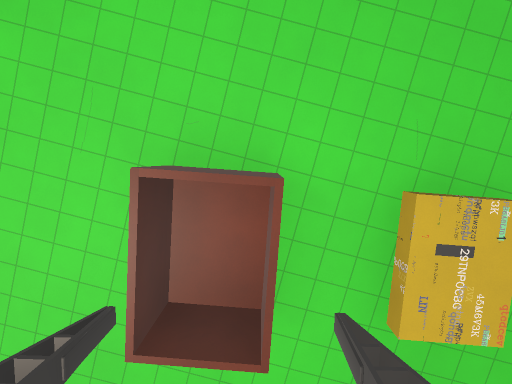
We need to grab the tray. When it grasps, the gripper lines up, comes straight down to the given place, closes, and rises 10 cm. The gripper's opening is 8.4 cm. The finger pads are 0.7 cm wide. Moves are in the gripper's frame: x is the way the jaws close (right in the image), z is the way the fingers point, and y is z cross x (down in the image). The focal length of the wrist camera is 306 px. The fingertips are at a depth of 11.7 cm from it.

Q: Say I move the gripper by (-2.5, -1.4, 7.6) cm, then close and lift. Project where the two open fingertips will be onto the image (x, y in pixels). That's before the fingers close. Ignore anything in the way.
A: (133, 232) and (266, 236)

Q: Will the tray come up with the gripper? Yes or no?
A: No

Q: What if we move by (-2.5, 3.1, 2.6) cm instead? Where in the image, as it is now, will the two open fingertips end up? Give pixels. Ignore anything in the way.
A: (92, 349) and (266, 354)

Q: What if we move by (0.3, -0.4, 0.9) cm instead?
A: (132, 295) and (336, 300)

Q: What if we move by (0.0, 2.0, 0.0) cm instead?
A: (117, 363) and (331, 370)

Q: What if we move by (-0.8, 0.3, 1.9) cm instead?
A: (118, 299) and (305, 304)
